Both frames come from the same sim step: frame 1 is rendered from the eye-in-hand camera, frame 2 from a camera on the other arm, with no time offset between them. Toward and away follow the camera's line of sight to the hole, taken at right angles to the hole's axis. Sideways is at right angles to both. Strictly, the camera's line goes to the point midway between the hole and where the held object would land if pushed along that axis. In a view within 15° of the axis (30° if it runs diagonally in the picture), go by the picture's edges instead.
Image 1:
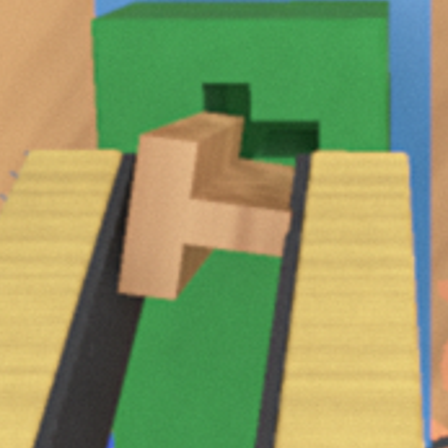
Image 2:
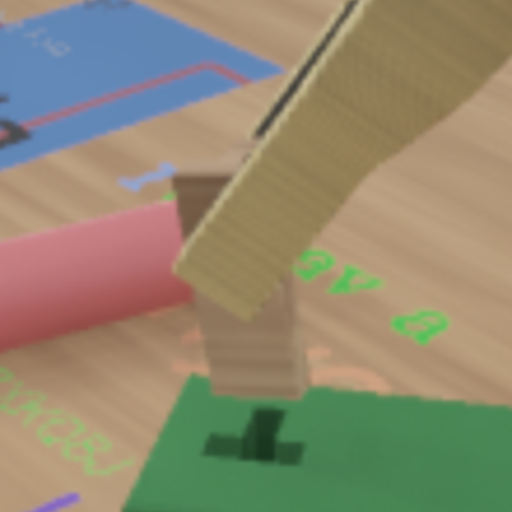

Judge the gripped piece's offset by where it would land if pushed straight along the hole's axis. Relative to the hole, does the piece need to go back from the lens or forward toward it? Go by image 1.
Forward toward the lens, 2 mm.
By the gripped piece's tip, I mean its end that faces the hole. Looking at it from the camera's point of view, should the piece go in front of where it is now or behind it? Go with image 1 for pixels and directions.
front
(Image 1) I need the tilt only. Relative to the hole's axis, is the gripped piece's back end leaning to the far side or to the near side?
Near side
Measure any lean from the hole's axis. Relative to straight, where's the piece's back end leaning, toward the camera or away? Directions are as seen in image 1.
It's leaning toward the camera.
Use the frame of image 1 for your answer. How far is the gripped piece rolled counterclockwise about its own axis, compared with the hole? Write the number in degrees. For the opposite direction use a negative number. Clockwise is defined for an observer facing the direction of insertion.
-9
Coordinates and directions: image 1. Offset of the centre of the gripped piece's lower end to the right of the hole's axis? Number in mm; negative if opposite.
+1
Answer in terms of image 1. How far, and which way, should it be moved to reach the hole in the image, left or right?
1 mm left
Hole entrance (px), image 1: [262, 139]
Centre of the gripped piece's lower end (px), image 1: [251, 177]
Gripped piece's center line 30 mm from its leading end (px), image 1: [212, 219]
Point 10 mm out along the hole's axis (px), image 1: [249, 160]
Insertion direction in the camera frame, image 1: [0.00, -0.17, 0.99]
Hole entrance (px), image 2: [260, 433]
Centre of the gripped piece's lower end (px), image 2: [273, 375]
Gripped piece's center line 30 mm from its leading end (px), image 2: [236, 171]
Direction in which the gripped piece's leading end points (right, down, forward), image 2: [0.16, 0.88, 0.44]
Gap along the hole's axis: 10 mm
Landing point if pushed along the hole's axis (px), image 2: [274, 434]
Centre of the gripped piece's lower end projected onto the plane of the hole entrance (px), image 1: [263, 155]
